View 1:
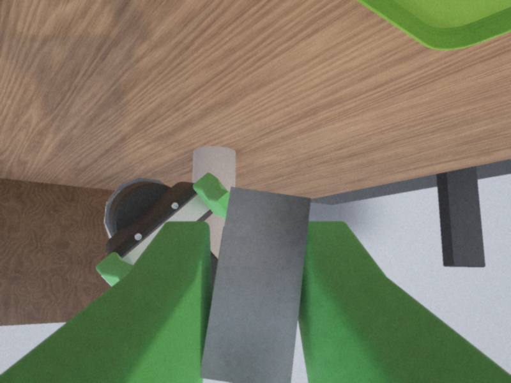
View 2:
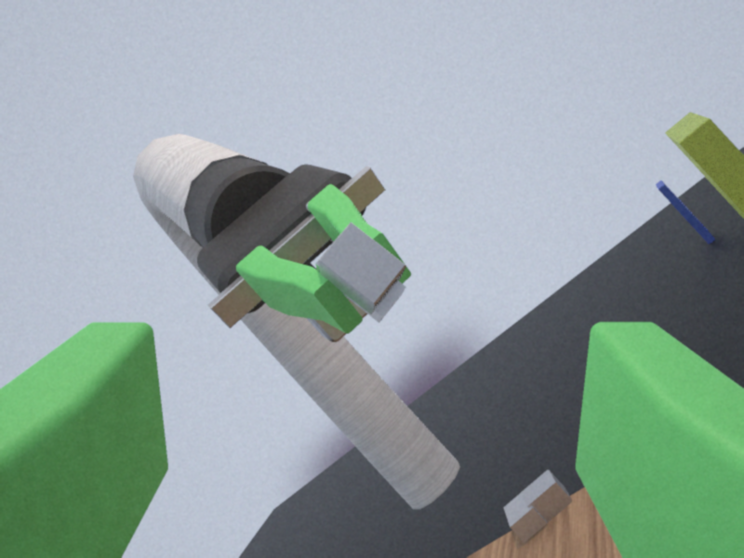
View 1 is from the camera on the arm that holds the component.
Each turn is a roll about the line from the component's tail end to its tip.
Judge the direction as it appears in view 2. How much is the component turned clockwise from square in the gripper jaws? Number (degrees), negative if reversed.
-8
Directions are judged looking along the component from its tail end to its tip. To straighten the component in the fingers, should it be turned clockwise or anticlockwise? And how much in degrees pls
8° anticlockwise
